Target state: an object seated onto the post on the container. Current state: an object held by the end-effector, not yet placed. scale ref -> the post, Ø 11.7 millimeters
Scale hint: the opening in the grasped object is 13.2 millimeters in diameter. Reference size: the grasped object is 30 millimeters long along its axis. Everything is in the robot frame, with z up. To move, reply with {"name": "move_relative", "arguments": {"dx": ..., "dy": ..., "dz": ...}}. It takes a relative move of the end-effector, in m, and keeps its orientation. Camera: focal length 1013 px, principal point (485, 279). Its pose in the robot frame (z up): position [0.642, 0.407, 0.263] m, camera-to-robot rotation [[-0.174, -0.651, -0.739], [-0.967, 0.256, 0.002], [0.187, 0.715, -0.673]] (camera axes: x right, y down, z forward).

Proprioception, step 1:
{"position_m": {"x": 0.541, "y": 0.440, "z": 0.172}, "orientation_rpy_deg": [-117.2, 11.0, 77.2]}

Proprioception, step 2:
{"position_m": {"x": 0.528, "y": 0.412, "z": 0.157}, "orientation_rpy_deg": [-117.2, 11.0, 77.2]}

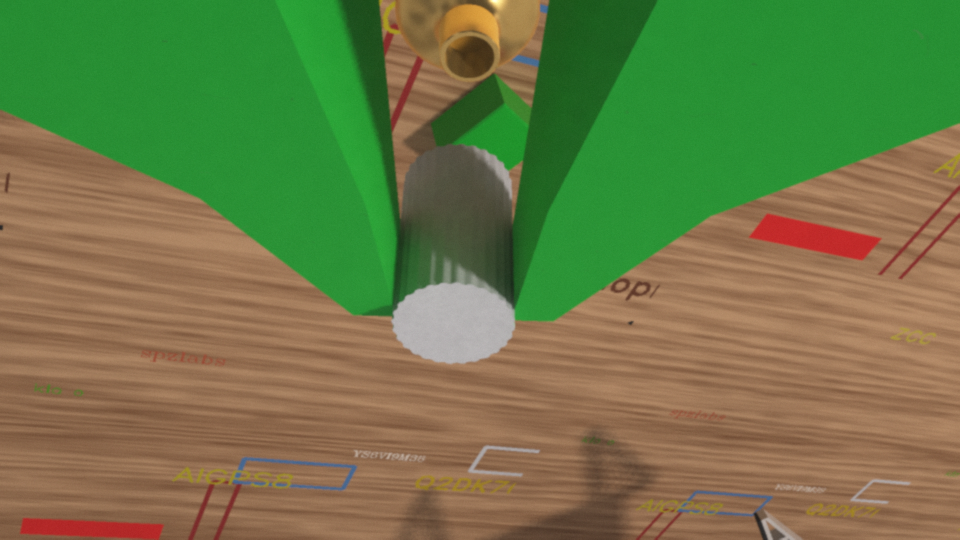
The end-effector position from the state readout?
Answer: {"x": 0.528, "y": 0.412, "z": 0.157}
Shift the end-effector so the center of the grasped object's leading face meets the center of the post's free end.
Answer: {"name": "move_relative", "arguments": {"dx": -0.005, "dy": -0.008, "dz": -0.040}}
